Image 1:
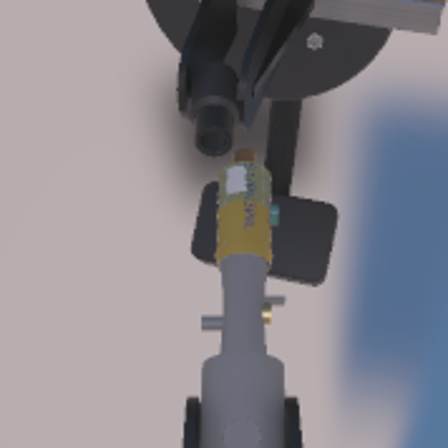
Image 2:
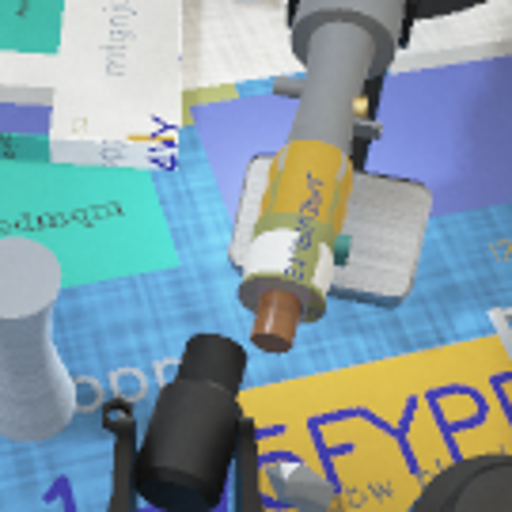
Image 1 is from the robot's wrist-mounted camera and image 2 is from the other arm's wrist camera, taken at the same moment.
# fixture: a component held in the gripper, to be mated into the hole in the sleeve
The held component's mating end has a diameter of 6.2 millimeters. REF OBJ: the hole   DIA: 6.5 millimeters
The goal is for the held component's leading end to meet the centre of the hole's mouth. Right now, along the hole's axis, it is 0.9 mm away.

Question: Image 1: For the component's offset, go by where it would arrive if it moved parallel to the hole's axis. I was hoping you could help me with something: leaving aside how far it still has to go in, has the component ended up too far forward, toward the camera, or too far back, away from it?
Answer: back
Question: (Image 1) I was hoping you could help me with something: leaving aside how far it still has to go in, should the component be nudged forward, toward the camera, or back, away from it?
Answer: forward
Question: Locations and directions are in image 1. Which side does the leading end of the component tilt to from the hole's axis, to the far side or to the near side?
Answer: Near side
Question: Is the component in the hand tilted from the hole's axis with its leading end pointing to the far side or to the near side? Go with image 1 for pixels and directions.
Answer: Near side
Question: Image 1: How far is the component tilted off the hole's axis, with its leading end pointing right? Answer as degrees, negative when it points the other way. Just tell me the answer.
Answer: 1
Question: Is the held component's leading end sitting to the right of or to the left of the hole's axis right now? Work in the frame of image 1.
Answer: Right
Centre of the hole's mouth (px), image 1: [213, 141]
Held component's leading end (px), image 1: [244, 156]
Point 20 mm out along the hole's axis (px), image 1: [212, 202]
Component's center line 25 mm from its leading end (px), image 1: [244, 242]
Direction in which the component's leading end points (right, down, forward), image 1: [0.01, -0.91, 0.41]
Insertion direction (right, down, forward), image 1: [-0.01, -0.85, 0.52]
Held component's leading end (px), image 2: [271, 343]
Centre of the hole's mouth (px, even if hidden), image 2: [216, 352]
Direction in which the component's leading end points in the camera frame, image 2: [-0.24, 0.88, -0.41]
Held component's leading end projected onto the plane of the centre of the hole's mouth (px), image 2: [269, 348]
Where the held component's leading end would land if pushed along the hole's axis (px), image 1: [244, 154]
